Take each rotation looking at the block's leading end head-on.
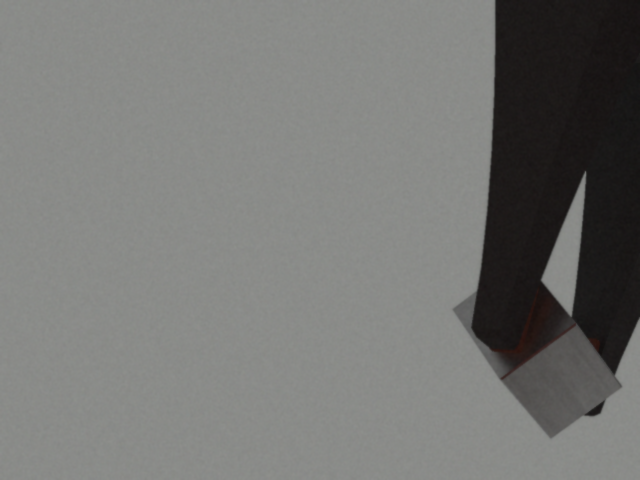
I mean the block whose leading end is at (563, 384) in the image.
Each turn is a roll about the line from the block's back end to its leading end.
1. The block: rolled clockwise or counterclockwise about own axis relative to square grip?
clockwise

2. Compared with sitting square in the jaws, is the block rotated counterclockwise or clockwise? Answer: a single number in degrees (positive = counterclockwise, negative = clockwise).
-7
